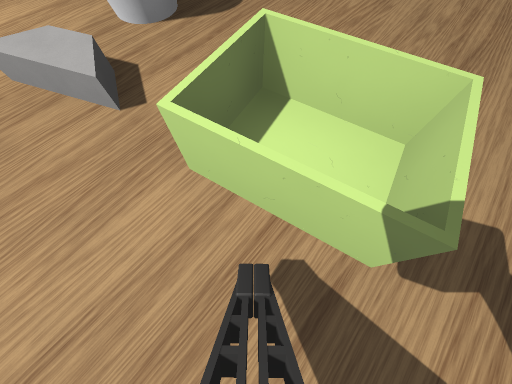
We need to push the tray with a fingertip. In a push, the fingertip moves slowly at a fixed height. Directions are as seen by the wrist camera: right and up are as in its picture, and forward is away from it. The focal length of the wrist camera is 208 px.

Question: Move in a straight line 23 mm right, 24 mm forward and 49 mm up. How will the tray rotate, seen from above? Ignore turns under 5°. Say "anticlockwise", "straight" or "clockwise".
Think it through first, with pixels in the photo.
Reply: The push goes from (253, 274) to (299, 158).
In the photo, it goes mostly up.
The center of mass is at (310, 137).
The push's line passes through the center of mass.
Pushing up, through the center of mass, slides it with almost no turn.
Answer: straight

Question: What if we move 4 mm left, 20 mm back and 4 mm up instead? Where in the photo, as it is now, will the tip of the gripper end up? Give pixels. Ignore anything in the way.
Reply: (237, 287)
